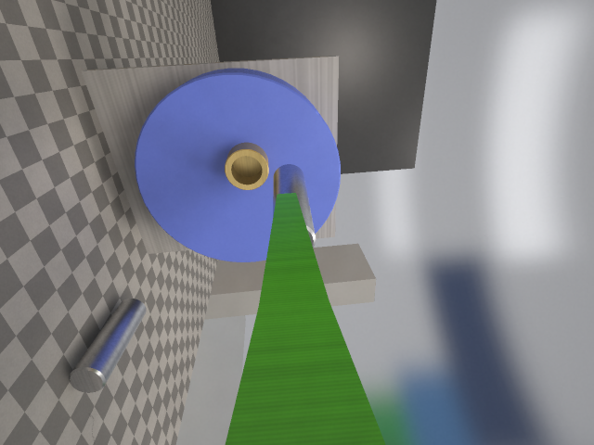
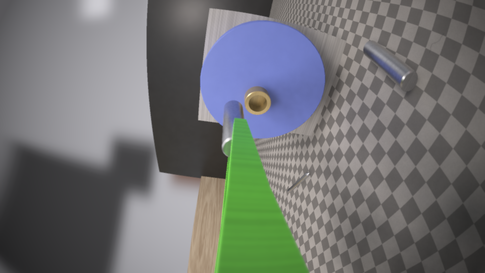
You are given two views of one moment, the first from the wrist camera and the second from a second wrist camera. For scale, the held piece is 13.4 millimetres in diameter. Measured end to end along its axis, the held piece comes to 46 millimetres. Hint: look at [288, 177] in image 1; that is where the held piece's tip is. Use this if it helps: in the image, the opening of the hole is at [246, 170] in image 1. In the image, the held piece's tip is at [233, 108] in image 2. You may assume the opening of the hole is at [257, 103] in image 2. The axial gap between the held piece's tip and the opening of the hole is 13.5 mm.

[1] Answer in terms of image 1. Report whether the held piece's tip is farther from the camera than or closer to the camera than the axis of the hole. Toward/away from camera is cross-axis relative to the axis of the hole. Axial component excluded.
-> closer

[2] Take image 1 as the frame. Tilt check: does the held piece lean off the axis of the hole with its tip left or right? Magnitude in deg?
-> 2° right

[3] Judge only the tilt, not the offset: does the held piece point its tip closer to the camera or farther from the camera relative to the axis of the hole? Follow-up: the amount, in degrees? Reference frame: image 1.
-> 3° closer

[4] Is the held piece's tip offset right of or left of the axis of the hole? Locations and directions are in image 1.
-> right

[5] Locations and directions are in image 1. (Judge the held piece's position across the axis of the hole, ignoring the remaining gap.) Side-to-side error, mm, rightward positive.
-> 18.5 mm
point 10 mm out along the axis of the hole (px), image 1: [245, 179]
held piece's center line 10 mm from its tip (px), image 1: [289, 188]
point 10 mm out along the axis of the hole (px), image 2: [259, 109]
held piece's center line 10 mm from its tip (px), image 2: [233, 115]
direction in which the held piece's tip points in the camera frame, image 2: [-0.06, -0.55, 0.83]
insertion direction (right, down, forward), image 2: [-0.02, -0.58, 0.81]
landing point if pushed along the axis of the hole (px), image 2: [233, 100]
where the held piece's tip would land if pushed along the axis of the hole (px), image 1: [286, 166]
